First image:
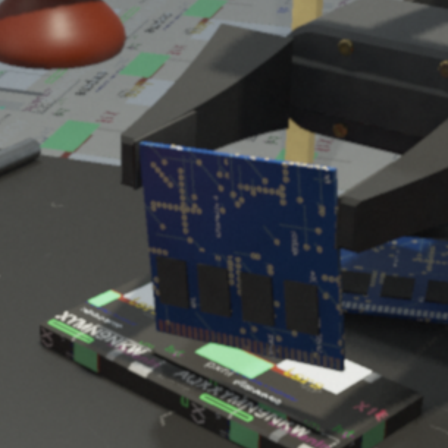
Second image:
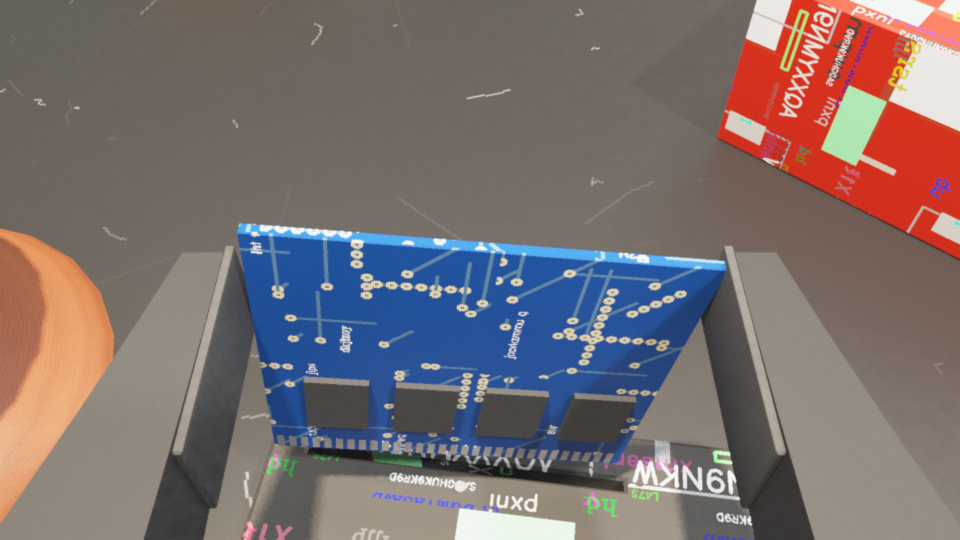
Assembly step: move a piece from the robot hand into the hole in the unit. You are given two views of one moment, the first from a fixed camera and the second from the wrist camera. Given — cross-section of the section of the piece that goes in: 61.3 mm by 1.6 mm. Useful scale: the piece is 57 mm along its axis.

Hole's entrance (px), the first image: x=232, y=389
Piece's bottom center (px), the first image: x=247, y=350
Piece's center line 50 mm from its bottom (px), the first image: x=235, y=180
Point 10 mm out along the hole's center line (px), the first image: x=233, y=359
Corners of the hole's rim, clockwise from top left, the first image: x=151, y=353, x=156, y=350, x=321, y=429, x=316, y=432
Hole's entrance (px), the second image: x=463, y=465
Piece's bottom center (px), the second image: x=448, y=450
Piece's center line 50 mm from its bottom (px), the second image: x=482, y=281
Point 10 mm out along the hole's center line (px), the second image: x=462, y=441
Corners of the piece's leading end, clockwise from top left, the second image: x=282, y=437, x=609, y=455, x=610, y=463, x=280, y=446
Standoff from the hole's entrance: 12.2 mm
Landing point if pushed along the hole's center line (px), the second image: x=451, y=480
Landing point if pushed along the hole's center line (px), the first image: x=245, y=388

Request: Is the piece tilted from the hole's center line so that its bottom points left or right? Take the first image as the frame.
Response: Right

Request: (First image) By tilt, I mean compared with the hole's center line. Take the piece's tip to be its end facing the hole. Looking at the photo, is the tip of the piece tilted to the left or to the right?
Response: To the right.

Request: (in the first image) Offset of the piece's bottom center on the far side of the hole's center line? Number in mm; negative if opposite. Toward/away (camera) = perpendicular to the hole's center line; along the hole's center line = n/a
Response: 1.3

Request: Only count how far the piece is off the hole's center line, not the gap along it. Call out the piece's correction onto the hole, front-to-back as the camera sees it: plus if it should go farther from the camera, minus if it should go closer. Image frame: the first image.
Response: -1.3 mm

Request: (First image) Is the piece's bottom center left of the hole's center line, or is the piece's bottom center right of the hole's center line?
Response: Right

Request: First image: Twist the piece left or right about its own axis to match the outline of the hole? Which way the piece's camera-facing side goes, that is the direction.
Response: Left

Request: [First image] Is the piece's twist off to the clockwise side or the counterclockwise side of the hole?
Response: counterclockwise

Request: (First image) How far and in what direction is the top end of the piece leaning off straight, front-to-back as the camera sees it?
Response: 4° away from the camera

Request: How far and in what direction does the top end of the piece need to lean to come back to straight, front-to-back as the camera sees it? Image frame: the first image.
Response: 4° toward the camera

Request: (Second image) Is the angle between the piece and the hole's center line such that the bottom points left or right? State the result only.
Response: Left
